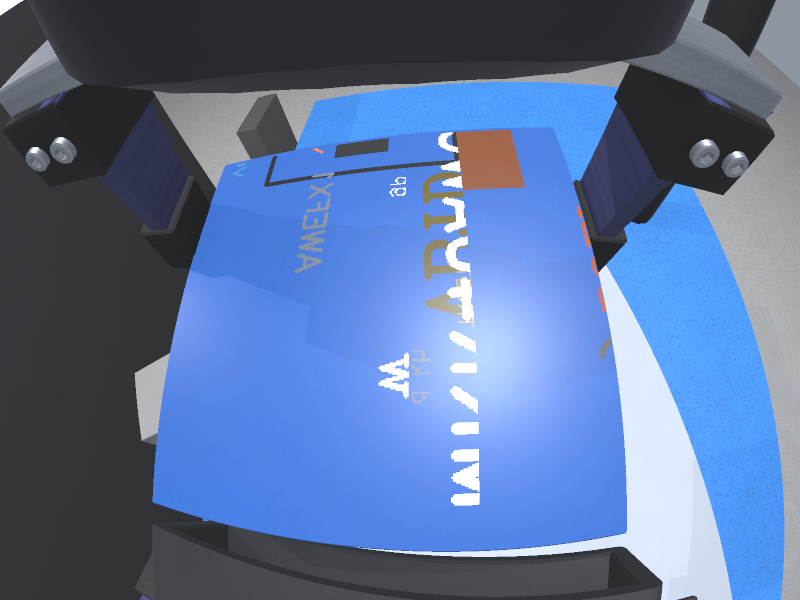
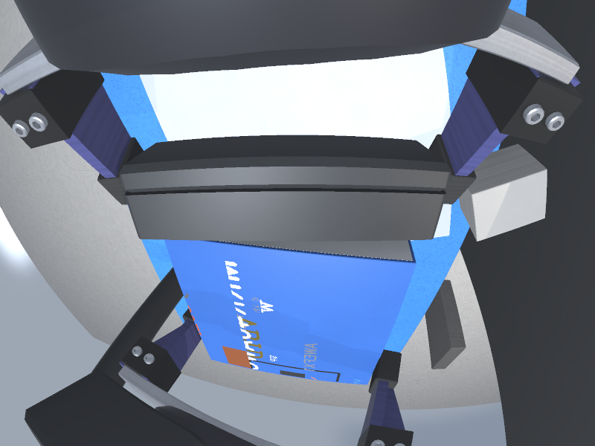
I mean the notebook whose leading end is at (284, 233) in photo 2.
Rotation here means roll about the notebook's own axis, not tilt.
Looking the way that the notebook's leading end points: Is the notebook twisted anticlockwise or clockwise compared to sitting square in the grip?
clockwise
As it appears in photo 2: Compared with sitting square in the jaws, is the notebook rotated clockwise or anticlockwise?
anticlockwise
